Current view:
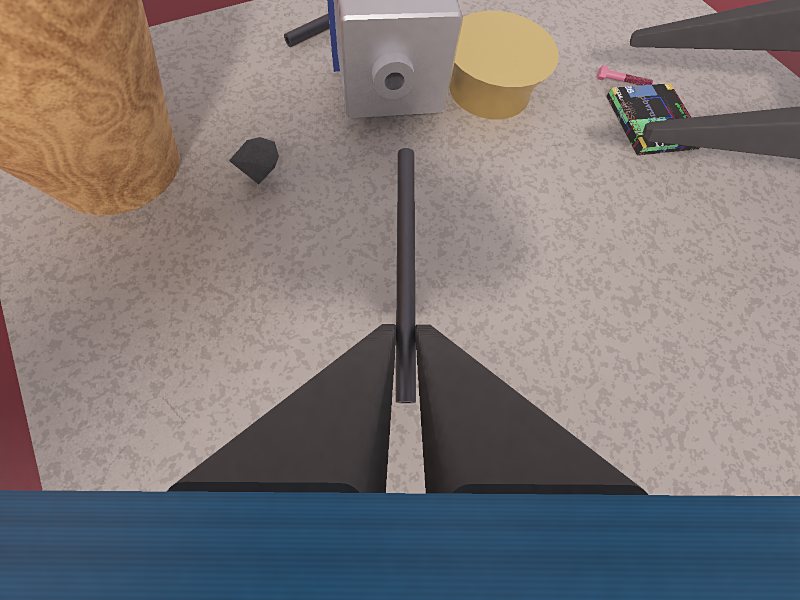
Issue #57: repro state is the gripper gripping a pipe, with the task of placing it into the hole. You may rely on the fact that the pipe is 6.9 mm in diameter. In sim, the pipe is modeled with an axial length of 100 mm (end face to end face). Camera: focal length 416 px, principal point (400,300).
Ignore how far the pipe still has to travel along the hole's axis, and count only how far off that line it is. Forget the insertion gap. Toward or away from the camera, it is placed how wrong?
Too far away from the camera
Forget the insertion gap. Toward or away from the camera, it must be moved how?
Toward the camera
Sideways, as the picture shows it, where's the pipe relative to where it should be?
Too far left
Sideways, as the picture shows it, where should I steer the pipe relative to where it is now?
Further right
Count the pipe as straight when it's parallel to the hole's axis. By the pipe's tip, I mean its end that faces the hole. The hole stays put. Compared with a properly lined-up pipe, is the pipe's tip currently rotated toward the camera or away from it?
The tip is rotated 2° toward the camera.
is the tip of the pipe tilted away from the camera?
no
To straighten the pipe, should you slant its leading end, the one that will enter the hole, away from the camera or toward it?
away
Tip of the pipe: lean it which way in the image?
Left
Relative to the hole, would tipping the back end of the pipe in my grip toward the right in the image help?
Yes
